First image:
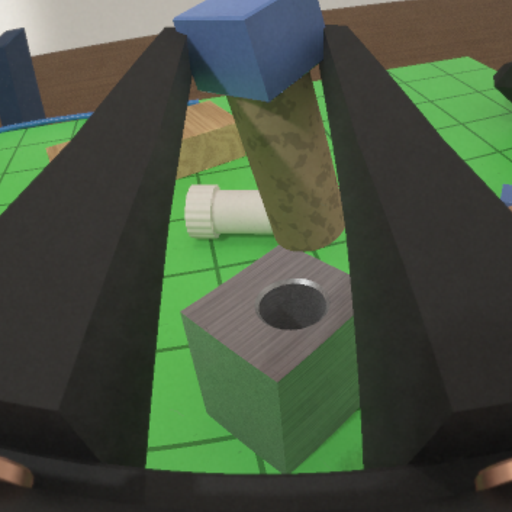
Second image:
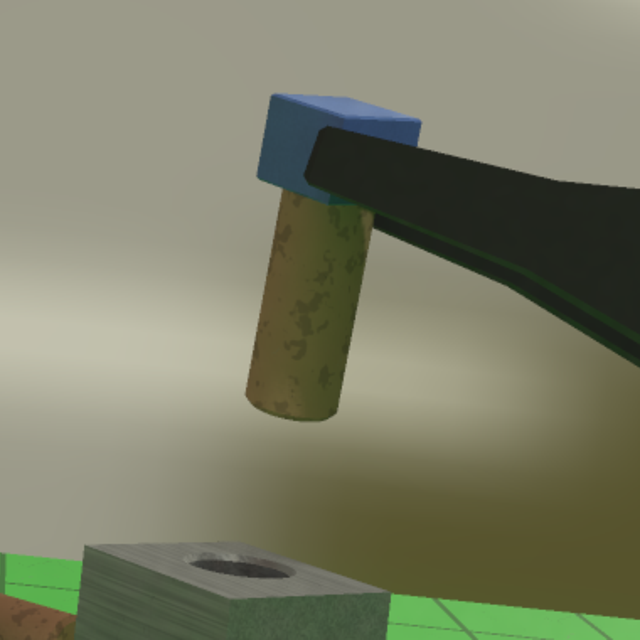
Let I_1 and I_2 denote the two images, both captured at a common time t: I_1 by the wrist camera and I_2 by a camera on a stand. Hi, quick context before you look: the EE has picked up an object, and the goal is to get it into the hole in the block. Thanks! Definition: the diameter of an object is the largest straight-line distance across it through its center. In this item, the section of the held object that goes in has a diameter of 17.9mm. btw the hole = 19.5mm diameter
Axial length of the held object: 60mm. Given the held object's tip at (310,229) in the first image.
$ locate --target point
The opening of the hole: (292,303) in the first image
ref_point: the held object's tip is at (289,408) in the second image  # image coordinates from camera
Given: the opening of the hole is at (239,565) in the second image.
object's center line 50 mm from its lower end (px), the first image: (255,41)
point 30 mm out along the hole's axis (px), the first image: (286,218)
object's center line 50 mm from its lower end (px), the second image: (337,155)
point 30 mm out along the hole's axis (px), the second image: (257,408)
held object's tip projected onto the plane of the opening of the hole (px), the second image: (272,564)
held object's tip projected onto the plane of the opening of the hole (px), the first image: (314,315)
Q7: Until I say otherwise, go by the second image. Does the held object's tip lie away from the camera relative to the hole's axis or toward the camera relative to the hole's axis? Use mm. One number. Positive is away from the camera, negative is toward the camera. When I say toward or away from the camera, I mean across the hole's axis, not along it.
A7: +5
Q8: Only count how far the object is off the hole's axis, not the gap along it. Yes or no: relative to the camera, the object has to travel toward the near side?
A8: Yes
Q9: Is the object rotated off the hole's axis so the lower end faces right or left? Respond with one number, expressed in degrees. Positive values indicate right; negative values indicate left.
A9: -4
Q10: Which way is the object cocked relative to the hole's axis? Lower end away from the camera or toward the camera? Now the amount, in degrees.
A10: away, 11 degrees
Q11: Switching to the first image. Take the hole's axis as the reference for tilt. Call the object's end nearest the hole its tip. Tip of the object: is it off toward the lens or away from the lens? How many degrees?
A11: Away from the lens, 5°
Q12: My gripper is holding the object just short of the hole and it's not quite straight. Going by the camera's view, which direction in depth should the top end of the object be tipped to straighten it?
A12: Away from the camera
